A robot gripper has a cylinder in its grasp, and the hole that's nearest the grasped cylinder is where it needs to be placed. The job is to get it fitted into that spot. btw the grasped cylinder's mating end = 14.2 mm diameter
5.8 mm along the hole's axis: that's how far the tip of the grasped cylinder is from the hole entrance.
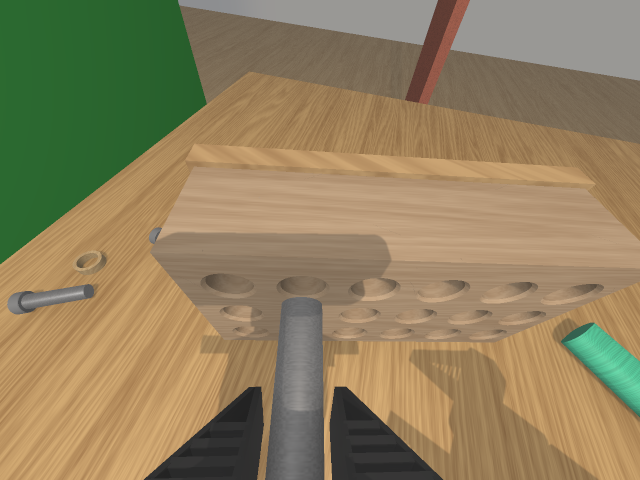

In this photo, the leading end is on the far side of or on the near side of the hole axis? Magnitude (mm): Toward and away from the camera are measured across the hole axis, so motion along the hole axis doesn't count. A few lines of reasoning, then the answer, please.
Leading end at (302, 305), hole at (303, 288)
Gap along the axis ≈ 5.8 mm
Pushed straight in, it lands at (302, 290)
Its miss has a component of 1.3 px to the far side
Scale that way ≈ 1.23 px/mm
Offset = 1.3 / 1.23 = 1.1 mm
So: far side, 1.1 mm
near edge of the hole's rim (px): (303, 277)
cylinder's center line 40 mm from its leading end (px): (295, 459)
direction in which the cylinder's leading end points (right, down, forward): [-0.01, -0.79, 0.61]
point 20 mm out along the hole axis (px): (301, 347)
